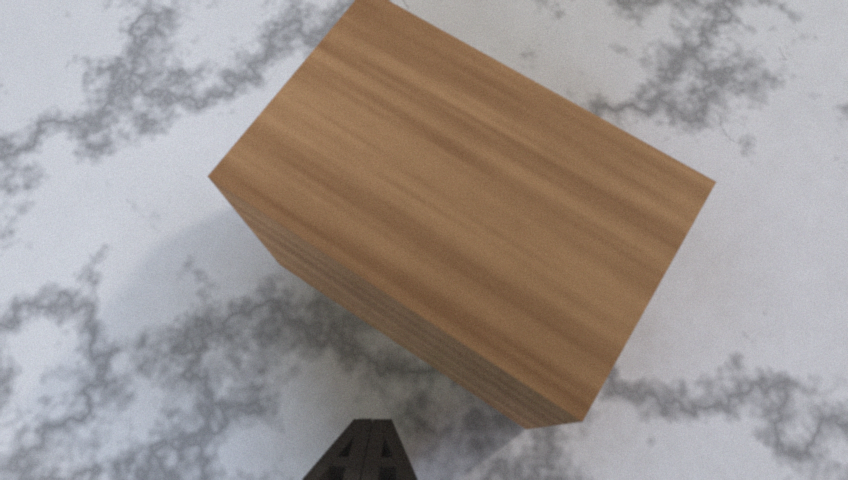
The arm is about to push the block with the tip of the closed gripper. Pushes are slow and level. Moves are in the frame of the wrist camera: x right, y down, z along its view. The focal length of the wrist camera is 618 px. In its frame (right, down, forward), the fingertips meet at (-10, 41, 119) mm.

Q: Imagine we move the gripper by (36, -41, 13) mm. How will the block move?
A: It slides, and turns counterclockwise by about 50° (seen from above).

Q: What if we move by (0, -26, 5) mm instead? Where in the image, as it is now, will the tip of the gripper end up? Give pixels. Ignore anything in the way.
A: (375, 317)
